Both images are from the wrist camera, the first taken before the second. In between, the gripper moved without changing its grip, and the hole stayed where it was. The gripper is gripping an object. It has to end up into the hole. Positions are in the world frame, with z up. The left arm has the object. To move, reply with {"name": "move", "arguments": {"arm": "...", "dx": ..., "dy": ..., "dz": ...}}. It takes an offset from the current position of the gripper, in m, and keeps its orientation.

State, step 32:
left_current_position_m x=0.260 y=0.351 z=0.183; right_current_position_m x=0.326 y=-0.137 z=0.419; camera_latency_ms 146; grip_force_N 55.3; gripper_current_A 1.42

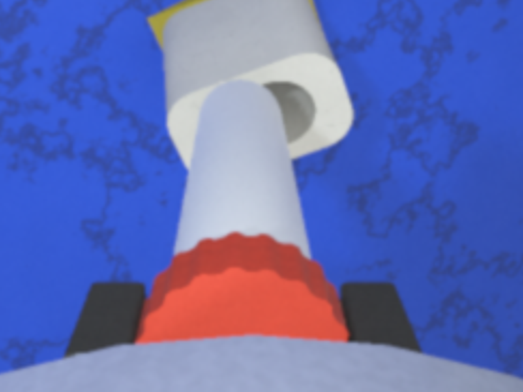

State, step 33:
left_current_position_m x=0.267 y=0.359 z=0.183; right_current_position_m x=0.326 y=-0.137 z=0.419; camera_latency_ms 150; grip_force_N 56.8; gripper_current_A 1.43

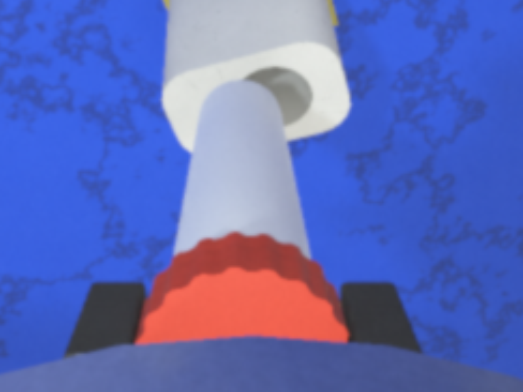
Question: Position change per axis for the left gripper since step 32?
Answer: x=0.007 y=0.008 z=0.000
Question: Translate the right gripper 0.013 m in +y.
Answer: {"name": "move", "arguments": {"arm": "right", "dx": 0.000, "dy": 0.013, "dz": 0.000}}
